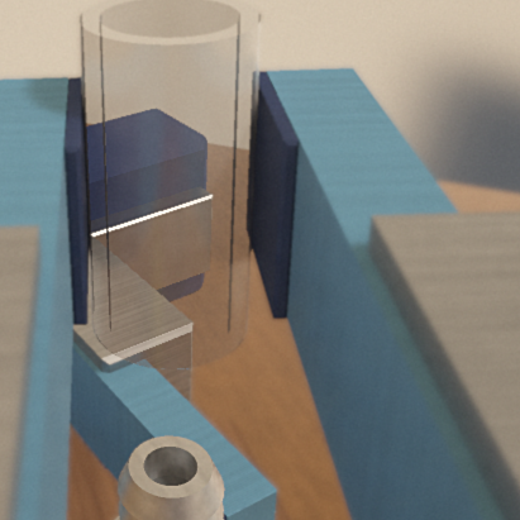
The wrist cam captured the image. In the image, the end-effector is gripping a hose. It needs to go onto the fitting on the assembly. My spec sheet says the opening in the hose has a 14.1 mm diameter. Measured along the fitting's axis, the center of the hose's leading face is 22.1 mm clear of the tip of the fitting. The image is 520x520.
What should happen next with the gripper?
It's lined up and straight, so push it straight on.
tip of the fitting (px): (170,465)
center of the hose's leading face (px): (169,321)
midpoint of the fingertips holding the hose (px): (167,154)
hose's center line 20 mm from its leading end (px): (169,168)
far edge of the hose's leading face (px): (169,278)
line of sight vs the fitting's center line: 46.0°
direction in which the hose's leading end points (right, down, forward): [0.03, 0.91, 0.41]
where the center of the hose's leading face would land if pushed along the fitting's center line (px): (169,465)
